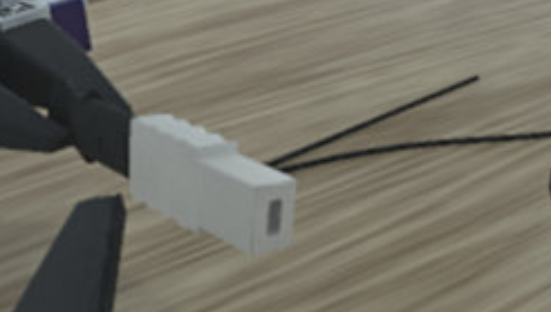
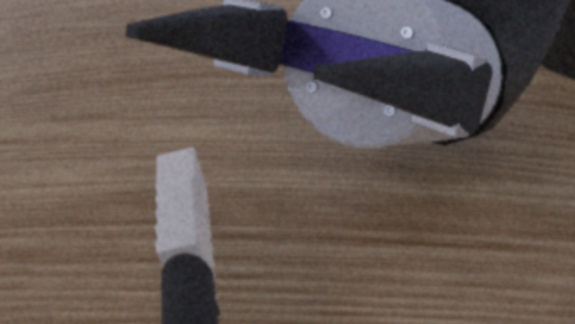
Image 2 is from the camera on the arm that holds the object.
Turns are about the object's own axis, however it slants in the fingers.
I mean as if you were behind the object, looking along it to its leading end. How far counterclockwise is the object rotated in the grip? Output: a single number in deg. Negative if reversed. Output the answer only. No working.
+12
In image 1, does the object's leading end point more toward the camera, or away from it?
toward
